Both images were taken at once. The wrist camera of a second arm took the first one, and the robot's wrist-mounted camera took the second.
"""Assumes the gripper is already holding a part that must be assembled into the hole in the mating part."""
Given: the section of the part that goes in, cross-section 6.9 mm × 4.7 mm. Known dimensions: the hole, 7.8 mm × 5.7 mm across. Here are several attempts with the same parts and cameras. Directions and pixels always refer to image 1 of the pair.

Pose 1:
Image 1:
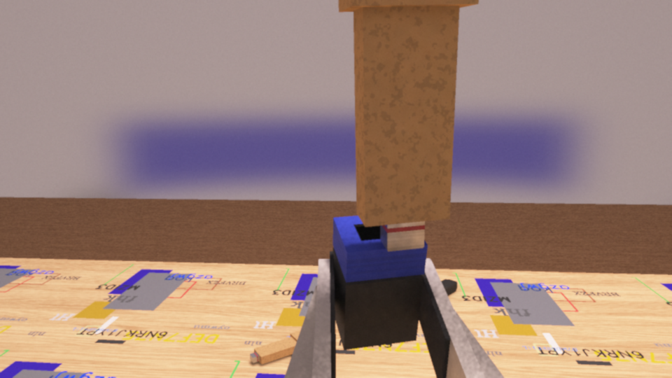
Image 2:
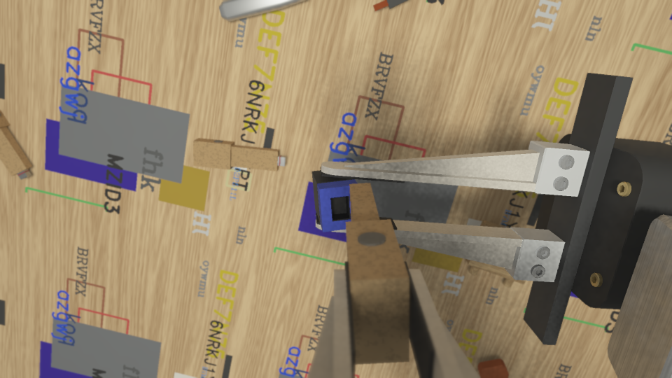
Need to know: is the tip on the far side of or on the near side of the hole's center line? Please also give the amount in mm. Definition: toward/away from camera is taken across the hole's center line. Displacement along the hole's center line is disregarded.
5.4 mm to the near side

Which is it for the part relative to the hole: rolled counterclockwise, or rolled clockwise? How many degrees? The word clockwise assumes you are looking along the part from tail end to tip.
1 degree clockwise

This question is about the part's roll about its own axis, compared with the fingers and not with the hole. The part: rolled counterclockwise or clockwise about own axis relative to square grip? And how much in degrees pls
3 degrees counterclockwise

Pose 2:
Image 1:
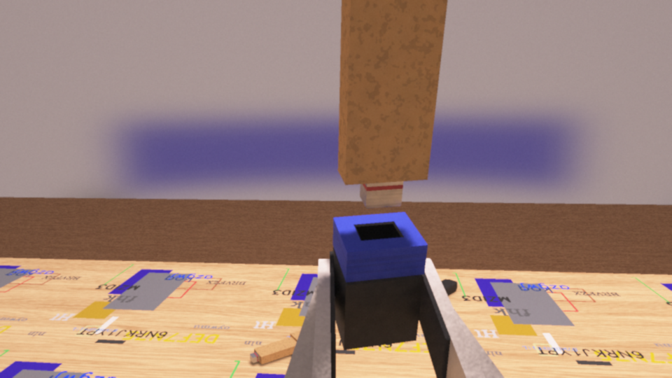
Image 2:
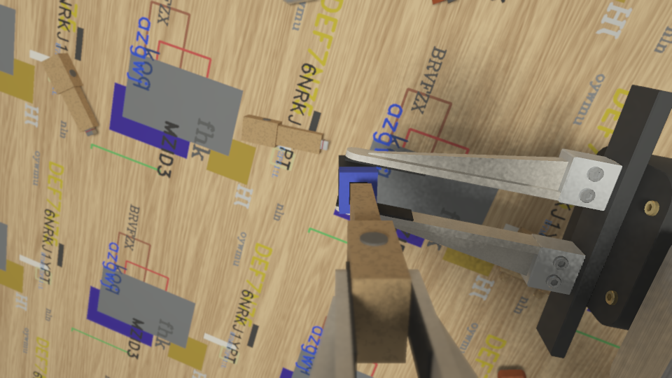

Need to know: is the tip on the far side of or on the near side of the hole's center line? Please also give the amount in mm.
0.0 mm

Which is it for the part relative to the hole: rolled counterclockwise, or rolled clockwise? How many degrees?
0 degrees

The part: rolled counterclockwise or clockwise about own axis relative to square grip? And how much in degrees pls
0 degrees

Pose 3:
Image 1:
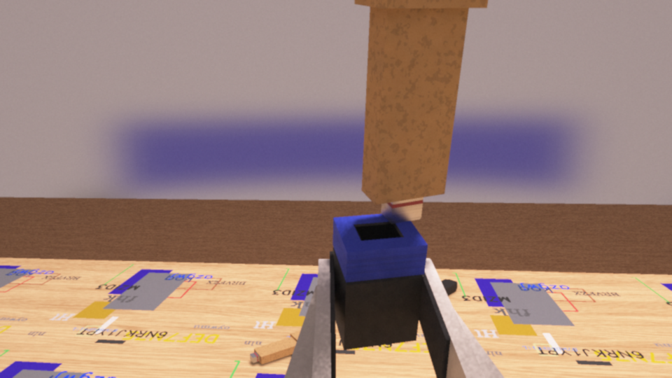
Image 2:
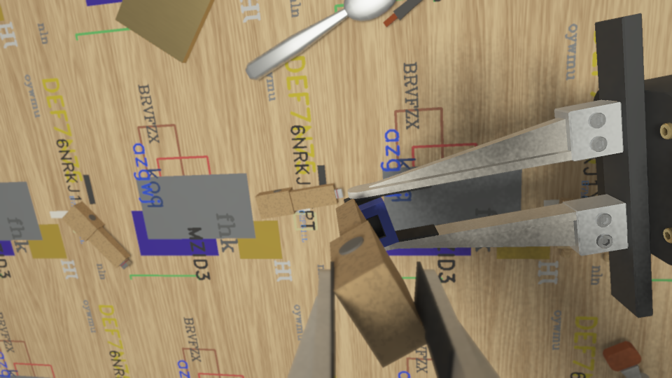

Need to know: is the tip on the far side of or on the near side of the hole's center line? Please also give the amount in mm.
6.3 mm to the far side

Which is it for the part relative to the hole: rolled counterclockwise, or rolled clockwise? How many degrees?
9 degrees counterclockwise

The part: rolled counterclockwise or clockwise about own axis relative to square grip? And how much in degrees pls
31 degrees counterclockwise

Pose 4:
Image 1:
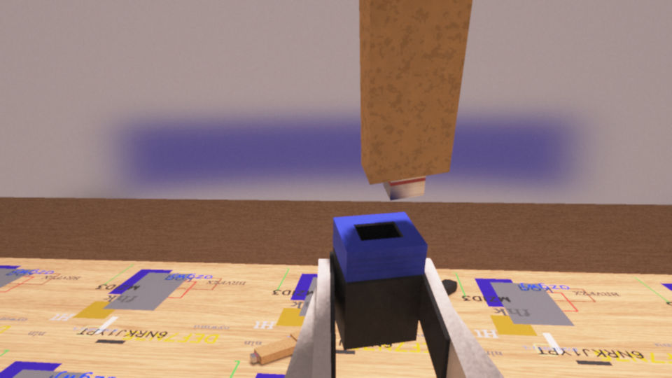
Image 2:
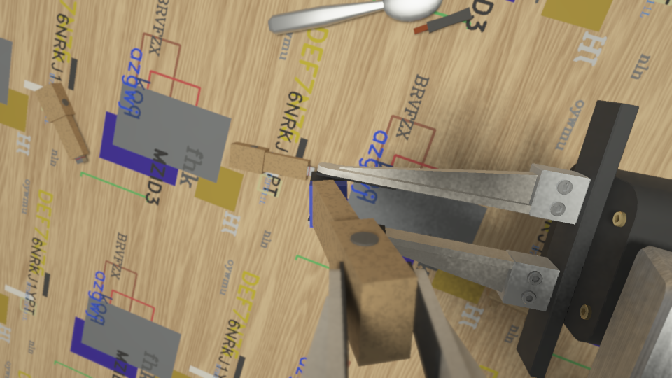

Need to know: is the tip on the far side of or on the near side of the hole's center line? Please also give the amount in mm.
4.7 mm to the far side

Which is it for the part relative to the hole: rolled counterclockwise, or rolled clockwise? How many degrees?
0 degrees

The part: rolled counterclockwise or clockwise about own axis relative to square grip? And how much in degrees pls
1 degree clockwise

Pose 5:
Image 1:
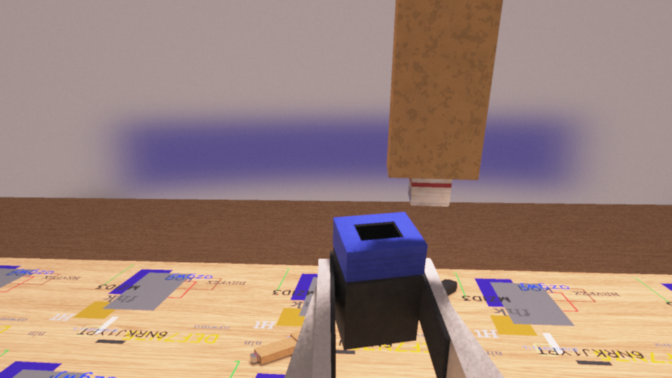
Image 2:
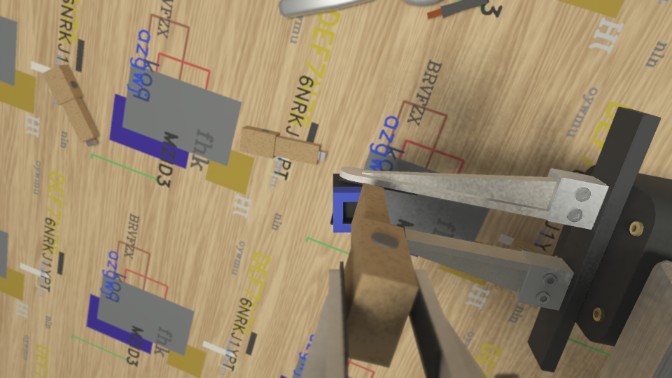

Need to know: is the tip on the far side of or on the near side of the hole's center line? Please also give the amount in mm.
1.5 mm to the near side

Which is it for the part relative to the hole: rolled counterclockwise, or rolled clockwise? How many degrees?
14 degrees clockwise

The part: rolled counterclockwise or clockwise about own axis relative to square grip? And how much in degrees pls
14 degrees clockwise

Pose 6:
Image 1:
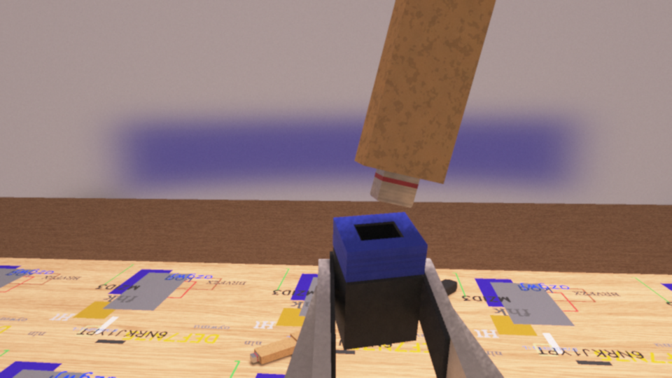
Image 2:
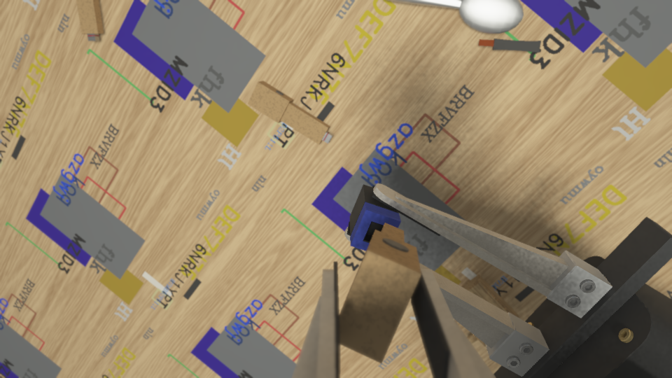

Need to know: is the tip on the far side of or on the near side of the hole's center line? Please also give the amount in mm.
2.4 mm to the near side

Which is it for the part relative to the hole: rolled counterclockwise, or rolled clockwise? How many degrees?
1 degree clockwise

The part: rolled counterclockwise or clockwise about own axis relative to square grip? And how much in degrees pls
22 degrees clockwise
